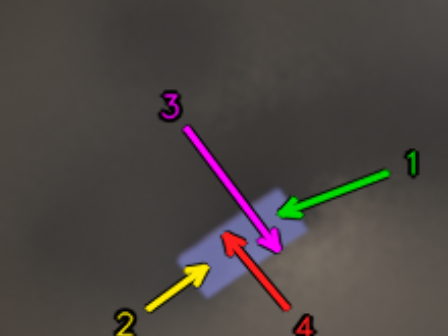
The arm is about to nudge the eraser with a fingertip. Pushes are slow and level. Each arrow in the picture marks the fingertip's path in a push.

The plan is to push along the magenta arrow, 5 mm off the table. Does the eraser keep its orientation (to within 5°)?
No

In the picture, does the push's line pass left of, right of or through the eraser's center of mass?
Right of it

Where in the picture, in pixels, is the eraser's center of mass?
[242, 242]

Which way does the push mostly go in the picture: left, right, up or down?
down

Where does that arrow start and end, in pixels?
From [186, 128] to [277, 248]
